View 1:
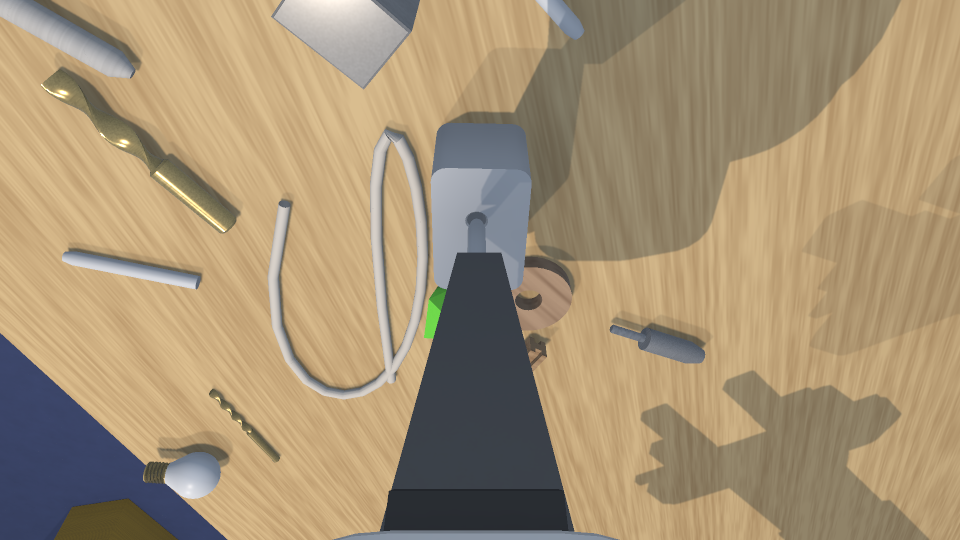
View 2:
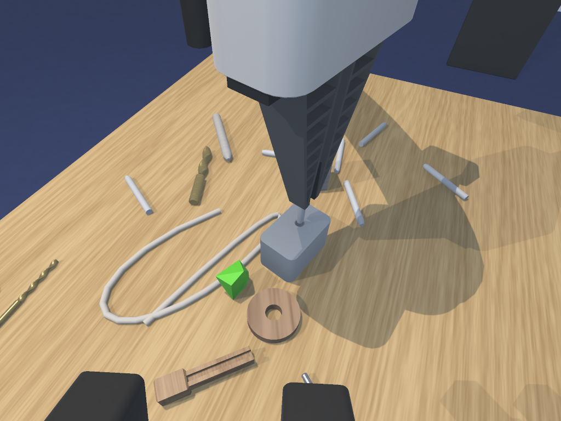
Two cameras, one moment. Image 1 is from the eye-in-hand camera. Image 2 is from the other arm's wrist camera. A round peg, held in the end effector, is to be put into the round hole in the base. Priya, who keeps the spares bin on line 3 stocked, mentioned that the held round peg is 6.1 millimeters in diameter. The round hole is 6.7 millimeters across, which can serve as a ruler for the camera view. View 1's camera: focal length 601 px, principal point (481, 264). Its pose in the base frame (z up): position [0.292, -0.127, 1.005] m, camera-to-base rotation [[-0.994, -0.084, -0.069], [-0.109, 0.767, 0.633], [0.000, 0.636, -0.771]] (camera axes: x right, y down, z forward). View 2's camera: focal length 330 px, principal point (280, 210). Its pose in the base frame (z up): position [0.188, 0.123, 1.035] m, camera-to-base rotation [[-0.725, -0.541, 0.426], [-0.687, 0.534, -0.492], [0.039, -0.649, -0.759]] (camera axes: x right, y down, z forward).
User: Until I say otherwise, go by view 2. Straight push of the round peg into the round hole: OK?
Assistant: Yes. It's lined up and straight, so slide it straight in.
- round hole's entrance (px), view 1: (476, 221)
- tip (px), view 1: (476, 223)
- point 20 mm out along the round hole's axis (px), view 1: (476, 257)
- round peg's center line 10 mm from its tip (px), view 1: (476, 241)
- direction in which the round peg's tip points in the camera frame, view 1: [0.00, -0.63, 0.77]
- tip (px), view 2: (299, 221)
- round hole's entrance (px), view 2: (299, 222)
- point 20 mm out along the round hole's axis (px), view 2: (301, 205)
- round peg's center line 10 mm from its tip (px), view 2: (300, 213)
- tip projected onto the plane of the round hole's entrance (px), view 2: (299, 222)
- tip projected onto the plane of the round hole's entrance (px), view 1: (476, 221)
